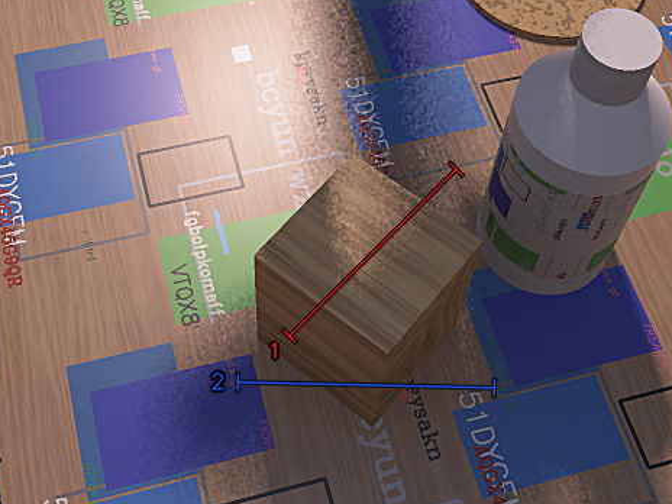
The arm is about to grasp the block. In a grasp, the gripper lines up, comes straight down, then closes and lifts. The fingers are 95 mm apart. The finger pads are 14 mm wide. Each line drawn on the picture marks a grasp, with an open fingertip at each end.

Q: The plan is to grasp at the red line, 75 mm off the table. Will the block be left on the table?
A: Yes.
